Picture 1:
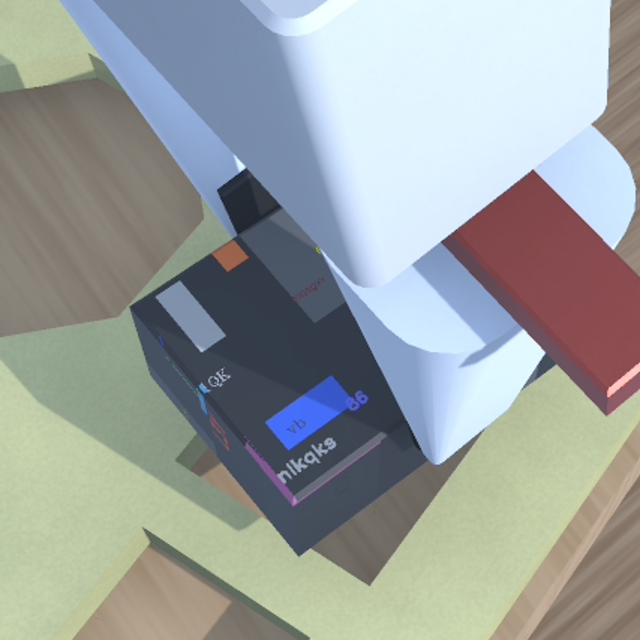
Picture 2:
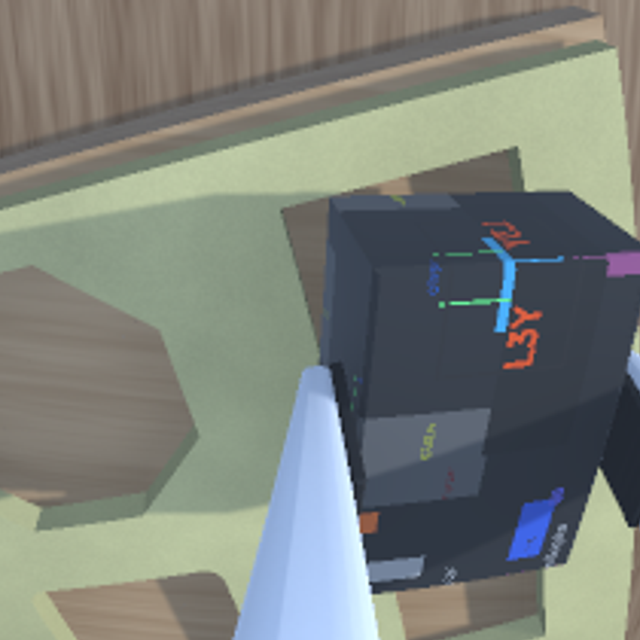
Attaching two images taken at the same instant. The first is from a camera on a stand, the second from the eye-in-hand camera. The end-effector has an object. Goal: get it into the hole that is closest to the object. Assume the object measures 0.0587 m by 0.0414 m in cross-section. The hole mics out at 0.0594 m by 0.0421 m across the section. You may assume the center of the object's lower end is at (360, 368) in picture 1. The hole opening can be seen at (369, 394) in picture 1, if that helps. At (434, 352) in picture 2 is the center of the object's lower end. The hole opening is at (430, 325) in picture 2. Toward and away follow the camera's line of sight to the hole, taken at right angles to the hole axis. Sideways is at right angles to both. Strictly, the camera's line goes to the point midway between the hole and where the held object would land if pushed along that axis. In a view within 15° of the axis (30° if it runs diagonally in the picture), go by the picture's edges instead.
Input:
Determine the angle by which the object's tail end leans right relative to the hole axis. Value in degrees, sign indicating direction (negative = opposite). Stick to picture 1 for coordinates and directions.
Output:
4
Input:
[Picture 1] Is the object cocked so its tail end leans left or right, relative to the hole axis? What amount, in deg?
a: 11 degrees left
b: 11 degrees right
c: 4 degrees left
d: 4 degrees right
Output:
d
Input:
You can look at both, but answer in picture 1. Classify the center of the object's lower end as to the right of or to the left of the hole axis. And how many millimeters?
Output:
0.9 mm left
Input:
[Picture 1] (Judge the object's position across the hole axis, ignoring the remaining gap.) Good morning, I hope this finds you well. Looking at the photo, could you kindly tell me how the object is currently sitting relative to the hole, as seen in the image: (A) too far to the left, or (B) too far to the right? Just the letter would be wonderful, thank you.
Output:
A
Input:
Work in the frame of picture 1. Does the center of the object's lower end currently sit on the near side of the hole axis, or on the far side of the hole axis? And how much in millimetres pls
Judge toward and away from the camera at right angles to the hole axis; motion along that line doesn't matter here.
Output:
0.8 mm to the far side
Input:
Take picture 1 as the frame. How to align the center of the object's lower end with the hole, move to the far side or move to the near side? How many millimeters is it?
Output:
0.8 mm to the near side
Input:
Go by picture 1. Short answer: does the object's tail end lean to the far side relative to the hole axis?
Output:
no
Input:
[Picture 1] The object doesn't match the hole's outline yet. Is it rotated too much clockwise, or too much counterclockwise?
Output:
It's rotated too much clockwise.
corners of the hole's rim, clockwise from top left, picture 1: (370, 221), (557, 330), (369, 586), (174, 460)
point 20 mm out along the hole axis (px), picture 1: (361, 341)
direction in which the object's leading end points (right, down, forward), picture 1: [-0.09, 0.36, 0.93]
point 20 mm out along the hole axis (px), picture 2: (456, 386)
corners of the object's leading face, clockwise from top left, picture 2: (333, 199), (561, 193), (508, 467), (312, 488)
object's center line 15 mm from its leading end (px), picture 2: (463, 399)
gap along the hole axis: 8.6 mm
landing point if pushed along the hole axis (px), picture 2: (424, 327)
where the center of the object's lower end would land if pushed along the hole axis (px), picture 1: (364, 391)
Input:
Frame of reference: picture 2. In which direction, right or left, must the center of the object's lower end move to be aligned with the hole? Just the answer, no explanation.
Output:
right
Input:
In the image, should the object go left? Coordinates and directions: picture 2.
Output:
No
